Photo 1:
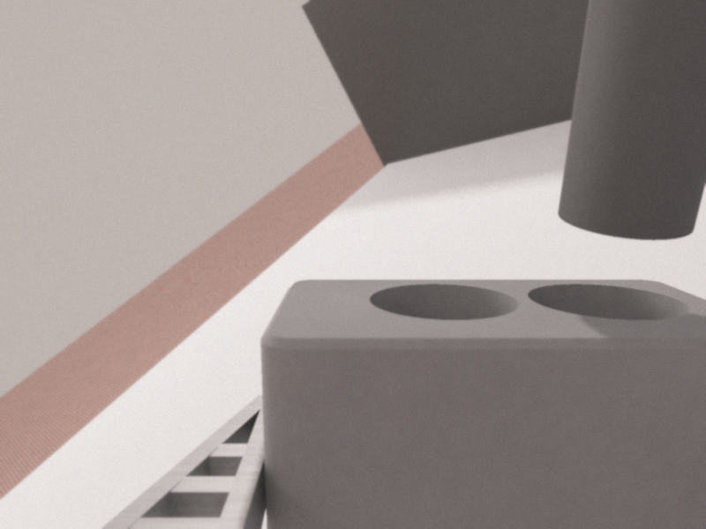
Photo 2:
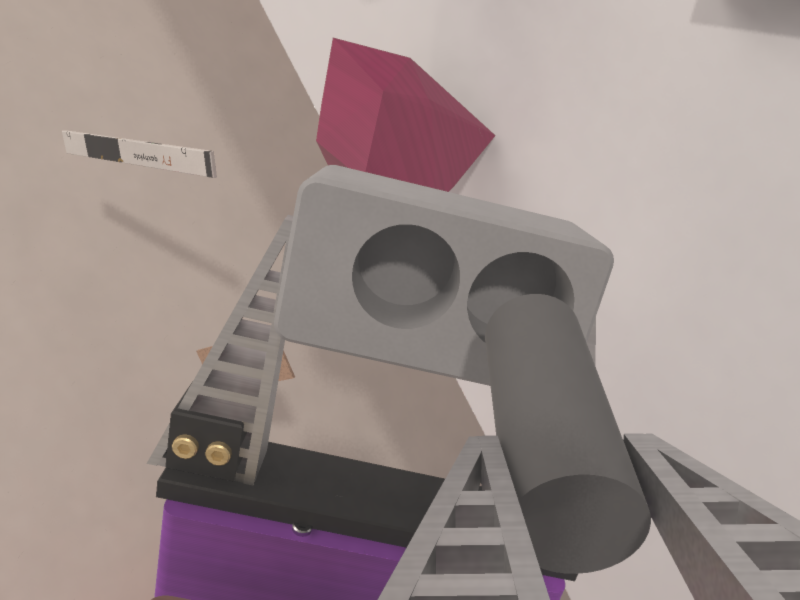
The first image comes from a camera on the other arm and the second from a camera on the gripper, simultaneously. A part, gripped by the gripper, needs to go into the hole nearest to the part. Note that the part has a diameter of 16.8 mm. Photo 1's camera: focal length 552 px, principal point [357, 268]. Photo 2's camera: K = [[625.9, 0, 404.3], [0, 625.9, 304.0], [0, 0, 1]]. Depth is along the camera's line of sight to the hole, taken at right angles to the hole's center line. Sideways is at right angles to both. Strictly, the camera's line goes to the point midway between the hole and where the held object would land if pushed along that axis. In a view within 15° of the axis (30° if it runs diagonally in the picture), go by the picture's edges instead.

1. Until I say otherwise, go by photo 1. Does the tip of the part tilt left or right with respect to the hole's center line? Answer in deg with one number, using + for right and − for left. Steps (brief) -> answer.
Tip at [623, 219]
20 mm back along its center line: [654, 62]
If it were straight, that would be at [636, 64]
The difference has a component of 16.3 px right
At about 8.99 px/mm, that's 16.3 / 8.99 = 1.8 mm
Its back end leans asin(1.8 / 20) = 5° that way, so its tip points left
Answer: -5

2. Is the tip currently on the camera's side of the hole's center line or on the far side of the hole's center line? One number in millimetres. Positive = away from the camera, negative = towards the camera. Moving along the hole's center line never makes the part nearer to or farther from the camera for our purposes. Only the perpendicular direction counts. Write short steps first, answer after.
Photo 1: tip at [623, 219], hole at [604, 299]
Photo 2: tip at [532, 335], hole at [520, 304]
Let g be the gap along the axis, d the offset away from photo 1's camera, and s the offset to the right in photo 1
s ≈ 1.5 mm
In photo 1 it looks 11.1 mm out along the axis: 0.98 g + 0.22 d = 11.1
In photo 2 it looks -1.0 mm across the axis (right is positive): 0.94 d + 0.35 s = -1.0
Solving: g = 11.7 mm, d = -1.6 mm
Answer: -1.6

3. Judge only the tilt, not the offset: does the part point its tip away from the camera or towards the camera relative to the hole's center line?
away
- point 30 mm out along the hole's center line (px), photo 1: [623, 80]
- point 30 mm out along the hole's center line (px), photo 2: [554, 363]
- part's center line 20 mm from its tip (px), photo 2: [548, 404]
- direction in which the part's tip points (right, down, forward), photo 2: [0.05, -0.49, 0.87]
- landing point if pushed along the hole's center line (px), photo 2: [520, 314]
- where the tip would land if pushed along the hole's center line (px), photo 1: [615, 303]
